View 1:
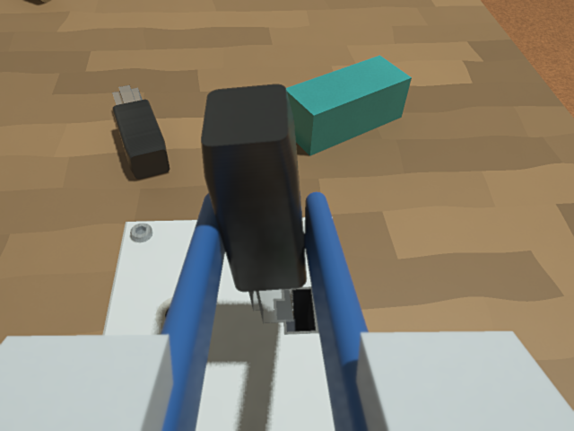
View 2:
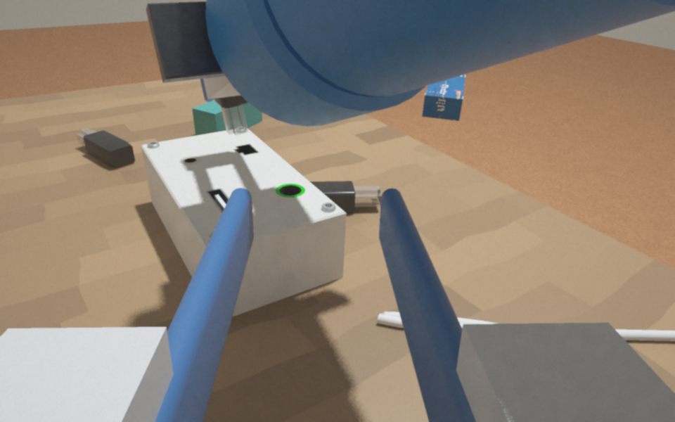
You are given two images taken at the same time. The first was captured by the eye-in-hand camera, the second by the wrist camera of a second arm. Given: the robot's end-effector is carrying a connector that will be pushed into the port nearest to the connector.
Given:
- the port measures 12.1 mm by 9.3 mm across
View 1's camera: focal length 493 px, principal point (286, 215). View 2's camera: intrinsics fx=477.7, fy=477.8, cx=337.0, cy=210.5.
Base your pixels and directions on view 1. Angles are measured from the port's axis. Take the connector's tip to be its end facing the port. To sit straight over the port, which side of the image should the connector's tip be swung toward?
Left
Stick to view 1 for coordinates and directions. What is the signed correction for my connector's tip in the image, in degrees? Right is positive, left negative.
-6.9°
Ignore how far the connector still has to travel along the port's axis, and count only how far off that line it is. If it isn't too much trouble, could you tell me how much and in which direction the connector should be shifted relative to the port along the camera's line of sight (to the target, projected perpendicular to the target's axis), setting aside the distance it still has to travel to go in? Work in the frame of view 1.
6.2 mm away from the camera
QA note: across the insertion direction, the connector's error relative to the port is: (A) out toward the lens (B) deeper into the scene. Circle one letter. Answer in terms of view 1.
A
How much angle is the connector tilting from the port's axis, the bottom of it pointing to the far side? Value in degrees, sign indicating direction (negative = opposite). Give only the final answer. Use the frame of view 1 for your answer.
-0.8
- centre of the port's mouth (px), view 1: (299, 309)
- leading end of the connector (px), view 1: (278, 300)
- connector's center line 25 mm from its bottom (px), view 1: (265, 225)
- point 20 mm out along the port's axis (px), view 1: (304, 262)
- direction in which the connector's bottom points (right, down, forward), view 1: [0.08, 0.68, 0.73]
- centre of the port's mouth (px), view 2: (247, 149)
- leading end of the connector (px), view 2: (238, 130)
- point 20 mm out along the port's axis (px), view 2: (244, 113)
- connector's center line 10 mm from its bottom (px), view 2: (234, 111)
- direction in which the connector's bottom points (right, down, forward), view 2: [0.08, 0.84, 0.54]
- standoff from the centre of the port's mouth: 13.7 mm
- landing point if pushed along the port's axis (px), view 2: (240, 155)
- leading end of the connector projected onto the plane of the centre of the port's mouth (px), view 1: (276, 330)
